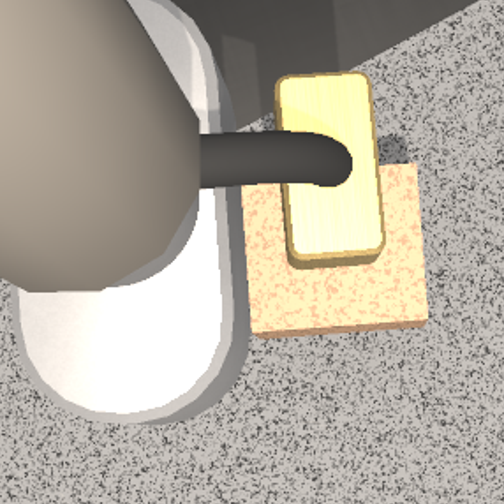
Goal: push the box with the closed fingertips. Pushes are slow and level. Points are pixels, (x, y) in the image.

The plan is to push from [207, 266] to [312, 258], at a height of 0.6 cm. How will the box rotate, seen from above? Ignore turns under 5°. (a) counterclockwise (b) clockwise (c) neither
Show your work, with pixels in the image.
In the image, it goes mostly right.
The center of mass is at [335, 254]. Projected to the push's height, it's at [336, 258].
The push's line passes through the center of mass.
Pushing right, through the center of mass, slides it with almost no turn.
Answer: c
